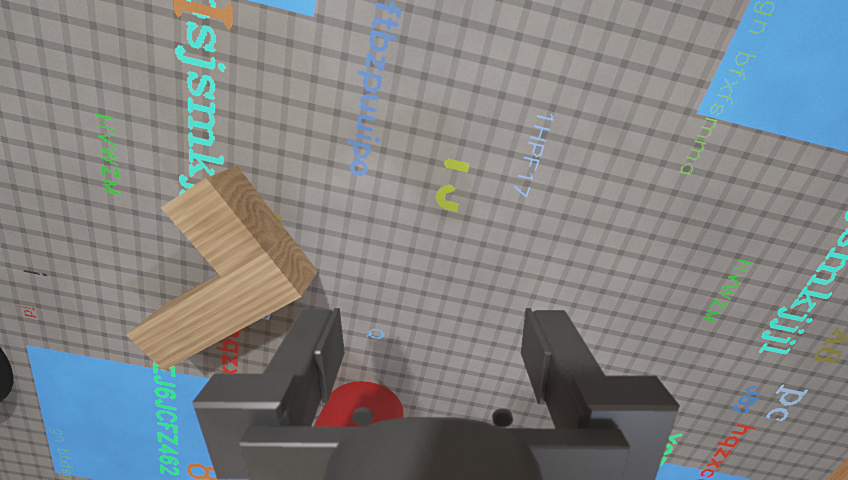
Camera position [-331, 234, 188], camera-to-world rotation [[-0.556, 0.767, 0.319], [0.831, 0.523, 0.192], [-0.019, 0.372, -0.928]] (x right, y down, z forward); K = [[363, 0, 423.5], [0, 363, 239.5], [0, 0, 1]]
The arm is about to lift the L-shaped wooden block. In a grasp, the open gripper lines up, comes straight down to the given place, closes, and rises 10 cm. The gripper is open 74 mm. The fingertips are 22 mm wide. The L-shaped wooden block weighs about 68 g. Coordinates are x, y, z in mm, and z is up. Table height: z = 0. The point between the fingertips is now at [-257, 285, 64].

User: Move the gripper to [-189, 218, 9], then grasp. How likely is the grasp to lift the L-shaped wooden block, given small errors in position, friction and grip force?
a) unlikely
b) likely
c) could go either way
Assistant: a

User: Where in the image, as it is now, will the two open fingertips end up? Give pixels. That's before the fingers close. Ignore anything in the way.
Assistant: [204, 299] and [332, 299]

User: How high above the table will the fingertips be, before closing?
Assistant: 9 mm

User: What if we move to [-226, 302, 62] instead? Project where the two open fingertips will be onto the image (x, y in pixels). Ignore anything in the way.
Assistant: [343, 393] and [507, 394]

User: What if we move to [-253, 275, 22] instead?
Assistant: [339, 278] and [483, 278]

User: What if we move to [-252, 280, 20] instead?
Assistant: [348, 282] and [489, 282]

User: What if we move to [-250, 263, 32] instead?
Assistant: [311, 279] and [463, 279]

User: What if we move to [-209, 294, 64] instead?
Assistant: [309, 412] and [470, 413]

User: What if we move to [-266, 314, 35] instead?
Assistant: [415, 311] and [566, 311]

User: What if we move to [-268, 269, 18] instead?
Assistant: [346, 247] and [491, 247]
